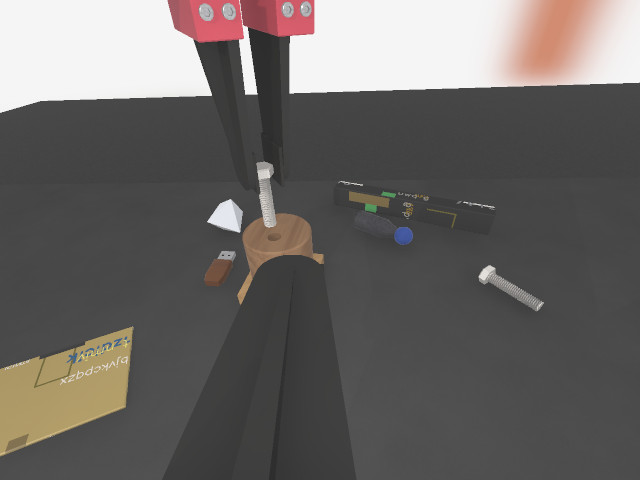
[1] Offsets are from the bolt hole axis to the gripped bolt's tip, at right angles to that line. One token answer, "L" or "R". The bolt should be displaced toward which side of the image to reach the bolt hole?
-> R

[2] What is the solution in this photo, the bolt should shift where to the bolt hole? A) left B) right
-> B

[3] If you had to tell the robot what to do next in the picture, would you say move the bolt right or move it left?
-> I'd say move it right.

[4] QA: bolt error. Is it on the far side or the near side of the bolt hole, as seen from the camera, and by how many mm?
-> Far side, 3.7 mm

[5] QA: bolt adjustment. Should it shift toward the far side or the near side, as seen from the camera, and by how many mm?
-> Near side, 3.7 mm

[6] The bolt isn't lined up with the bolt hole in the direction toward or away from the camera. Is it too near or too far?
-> Too far
